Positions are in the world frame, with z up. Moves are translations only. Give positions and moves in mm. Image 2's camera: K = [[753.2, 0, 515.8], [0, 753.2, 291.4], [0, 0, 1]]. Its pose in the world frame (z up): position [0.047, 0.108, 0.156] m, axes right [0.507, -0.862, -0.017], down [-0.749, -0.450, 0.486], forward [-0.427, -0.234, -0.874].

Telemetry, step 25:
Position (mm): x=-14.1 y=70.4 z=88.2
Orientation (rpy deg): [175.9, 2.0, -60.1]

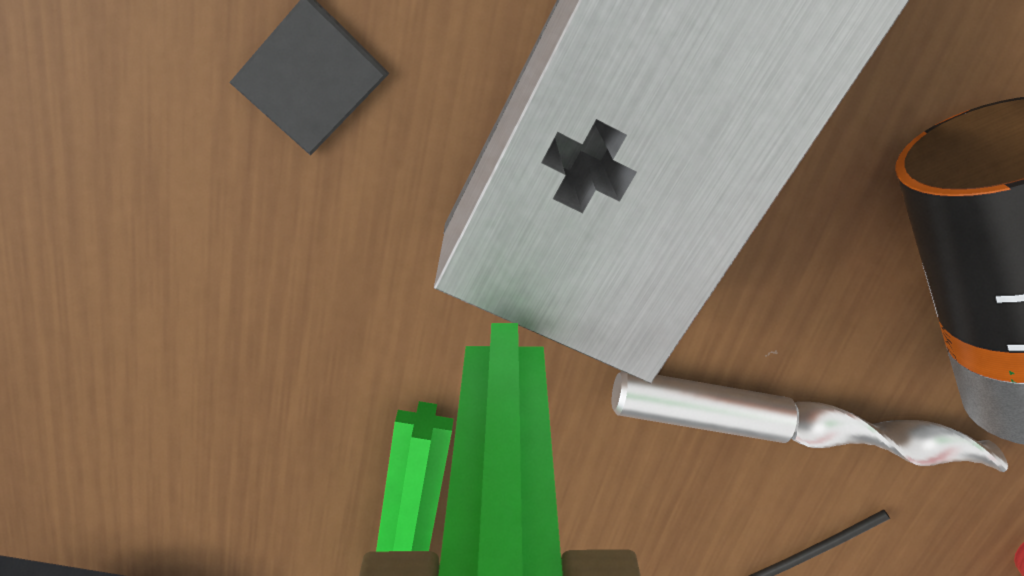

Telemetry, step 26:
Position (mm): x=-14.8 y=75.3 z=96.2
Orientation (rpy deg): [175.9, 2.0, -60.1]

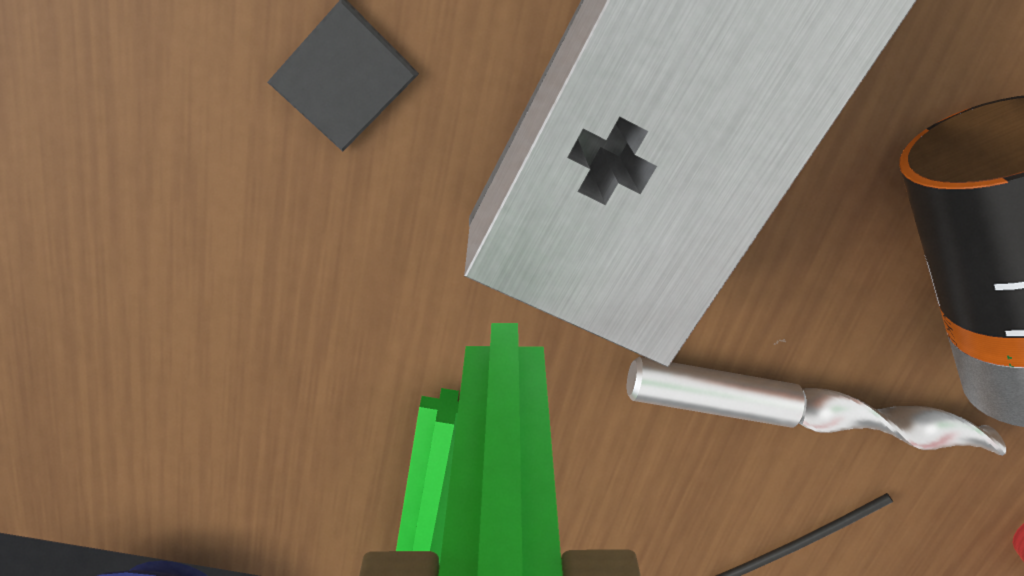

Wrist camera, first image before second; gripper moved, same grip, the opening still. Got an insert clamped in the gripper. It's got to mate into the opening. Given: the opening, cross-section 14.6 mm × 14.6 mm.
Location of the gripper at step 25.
x=-14.1 y=70.4 z=88.2
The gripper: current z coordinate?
96.2
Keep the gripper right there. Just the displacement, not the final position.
x=0.0 y=0.0 z=0.0
